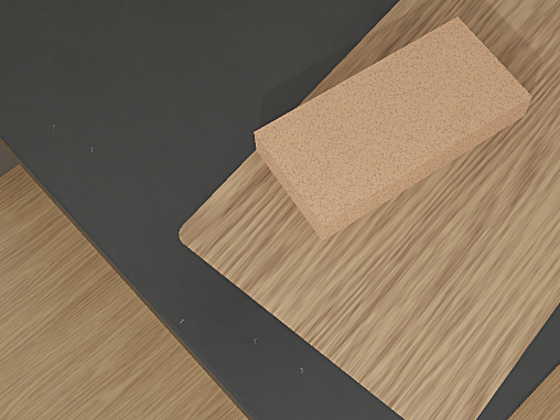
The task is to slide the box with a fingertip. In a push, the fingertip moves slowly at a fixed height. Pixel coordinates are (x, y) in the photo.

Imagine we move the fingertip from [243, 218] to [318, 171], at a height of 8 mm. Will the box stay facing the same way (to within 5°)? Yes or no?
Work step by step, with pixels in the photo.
In the photo, it goes mostly right.
The center of mass is at [393, 123]. Projected to the push's height, it's at [392, 127].
The push's line passes through the center of mass.
Pushing right, through the center of mass, slides it with almost no turn.
Answer: Yes
